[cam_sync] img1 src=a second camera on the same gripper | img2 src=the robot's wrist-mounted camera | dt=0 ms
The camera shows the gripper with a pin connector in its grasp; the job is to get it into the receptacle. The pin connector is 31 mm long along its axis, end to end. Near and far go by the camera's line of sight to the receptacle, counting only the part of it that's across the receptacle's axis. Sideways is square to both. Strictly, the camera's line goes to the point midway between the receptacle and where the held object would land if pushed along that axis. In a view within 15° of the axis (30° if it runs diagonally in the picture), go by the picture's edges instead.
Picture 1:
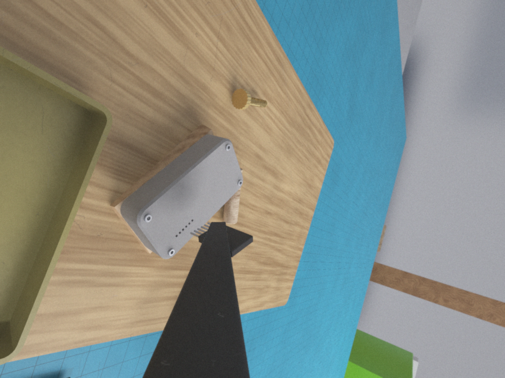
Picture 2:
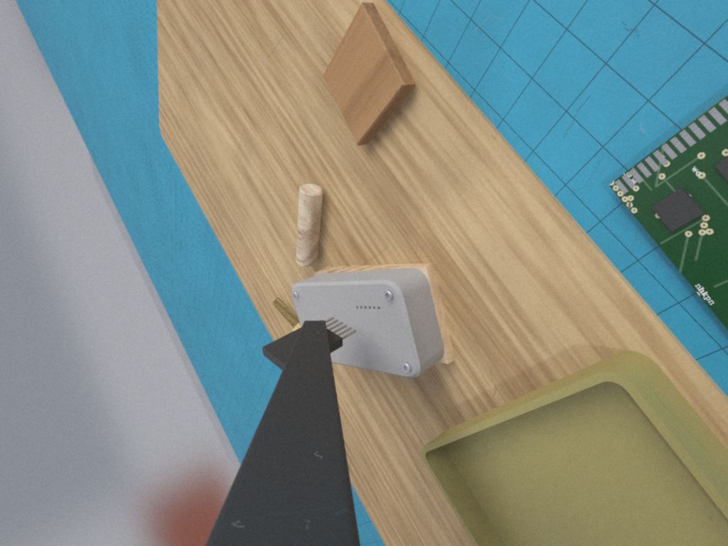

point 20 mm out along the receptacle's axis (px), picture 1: (209, 241)
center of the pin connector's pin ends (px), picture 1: (199, 227)
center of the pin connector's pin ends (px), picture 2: (344, 324)
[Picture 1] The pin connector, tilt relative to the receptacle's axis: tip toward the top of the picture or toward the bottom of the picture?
down
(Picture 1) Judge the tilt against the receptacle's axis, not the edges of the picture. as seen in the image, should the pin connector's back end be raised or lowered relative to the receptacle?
it should be lowered.
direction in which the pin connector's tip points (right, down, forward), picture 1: [-0.79, -0.22, 0.57]
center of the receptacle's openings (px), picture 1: (184, 228)
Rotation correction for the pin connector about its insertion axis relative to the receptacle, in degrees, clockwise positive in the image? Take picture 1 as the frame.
-21
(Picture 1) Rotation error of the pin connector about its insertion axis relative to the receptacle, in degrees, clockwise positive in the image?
+21
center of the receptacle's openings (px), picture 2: (367, 307)
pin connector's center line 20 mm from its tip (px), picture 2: (302, 347)
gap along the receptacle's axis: 10.7 mm
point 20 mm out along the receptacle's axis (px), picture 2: (328, 327)
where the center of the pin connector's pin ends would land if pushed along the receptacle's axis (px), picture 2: (364, 314)
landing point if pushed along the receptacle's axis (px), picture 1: (186, 221)
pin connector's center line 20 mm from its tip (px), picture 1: (226, 239)
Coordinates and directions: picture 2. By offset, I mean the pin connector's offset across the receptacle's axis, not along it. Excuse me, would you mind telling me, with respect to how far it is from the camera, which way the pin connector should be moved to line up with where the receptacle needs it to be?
Nearer the camera
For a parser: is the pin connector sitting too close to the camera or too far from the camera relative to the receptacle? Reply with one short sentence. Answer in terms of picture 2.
It is too far from the camera.
